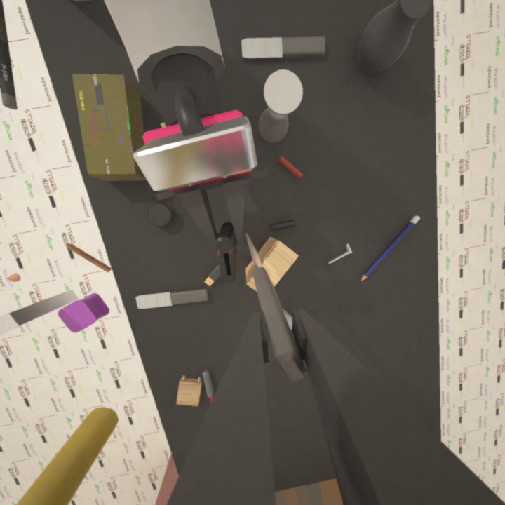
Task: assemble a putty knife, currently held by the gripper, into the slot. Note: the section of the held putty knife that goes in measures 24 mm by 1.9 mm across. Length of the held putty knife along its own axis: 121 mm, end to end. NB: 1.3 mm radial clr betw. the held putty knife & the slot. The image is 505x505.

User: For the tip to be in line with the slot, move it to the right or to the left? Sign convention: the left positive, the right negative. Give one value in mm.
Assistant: +22.0

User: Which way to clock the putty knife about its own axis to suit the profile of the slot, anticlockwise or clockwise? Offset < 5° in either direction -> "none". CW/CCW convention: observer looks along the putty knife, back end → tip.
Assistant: Clockwise
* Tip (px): (250, 241)
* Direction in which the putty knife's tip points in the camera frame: [-0.15, -0.49, 0.86]

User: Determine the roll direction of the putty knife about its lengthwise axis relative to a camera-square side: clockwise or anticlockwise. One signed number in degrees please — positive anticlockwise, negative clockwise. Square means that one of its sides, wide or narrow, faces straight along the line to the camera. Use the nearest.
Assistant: +8.6
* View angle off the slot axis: 29.4°

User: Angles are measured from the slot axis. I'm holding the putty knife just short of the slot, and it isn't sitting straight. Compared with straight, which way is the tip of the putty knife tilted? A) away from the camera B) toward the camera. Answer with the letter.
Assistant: B
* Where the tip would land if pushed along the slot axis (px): (250, 240)

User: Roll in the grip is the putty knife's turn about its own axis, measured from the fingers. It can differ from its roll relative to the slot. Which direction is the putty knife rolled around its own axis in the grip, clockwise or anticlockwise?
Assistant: Anticlockwise

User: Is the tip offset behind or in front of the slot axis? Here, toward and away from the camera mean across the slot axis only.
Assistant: In front
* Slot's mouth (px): (227, 265)
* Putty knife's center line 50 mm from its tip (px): (260, 270)

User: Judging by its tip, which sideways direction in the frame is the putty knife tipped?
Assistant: Left
